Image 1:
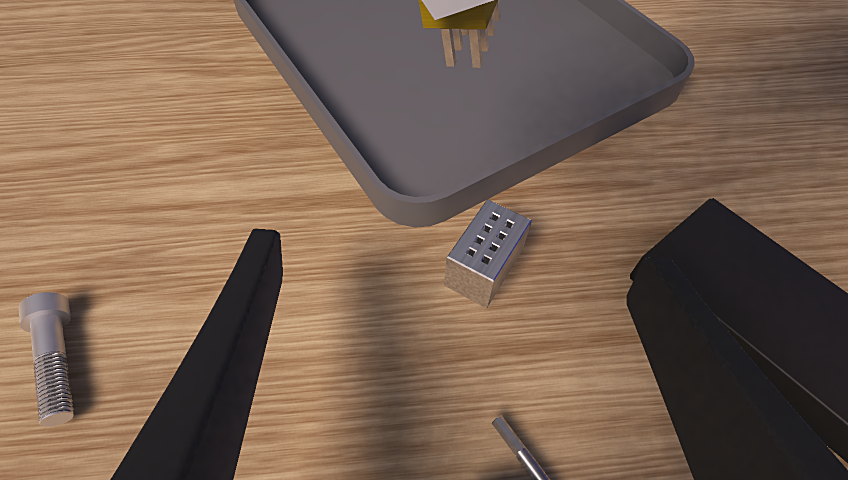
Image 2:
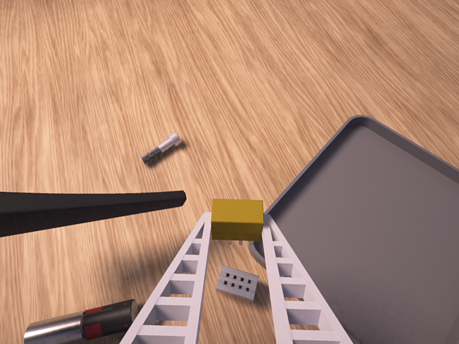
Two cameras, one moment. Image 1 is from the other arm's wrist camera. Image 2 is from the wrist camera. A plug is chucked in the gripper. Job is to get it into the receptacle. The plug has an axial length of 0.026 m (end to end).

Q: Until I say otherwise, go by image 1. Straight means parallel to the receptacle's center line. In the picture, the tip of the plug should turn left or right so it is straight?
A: left
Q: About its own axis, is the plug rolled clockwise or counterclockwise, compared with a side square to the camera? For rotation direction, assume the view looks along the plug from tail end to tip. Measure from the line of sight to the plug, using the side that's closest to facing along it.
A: clockwise
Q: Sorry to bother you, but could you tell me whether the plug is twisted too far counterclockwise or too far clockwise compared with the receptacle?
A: Counterclockwise
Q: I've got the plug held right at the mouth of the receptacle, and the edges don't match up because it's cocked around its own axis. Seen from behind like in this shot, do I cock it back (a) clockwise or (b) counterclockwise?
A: a
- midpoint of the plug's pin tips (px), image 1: (474, 40)
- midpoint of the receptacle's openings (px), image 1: (490, 237)
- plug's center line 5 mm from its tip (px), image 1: (472, 16)
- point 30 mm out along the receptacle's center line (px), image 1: (504, 173)
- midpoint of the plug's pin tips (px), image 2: (235, 238)
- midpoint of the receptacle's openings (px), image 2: (237, 282)
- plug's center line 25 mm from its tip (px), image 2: (237, 211)
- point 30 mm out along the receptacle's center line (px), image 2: (239, 275)
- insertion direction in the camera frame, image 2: [-0.01, 0.48, 0.88]
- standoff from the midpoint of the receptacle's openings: 69 mm
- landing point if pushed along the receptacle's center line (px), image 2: (233, 265)
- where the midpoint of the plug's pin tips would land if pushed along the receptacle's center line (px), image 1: (453, 236)
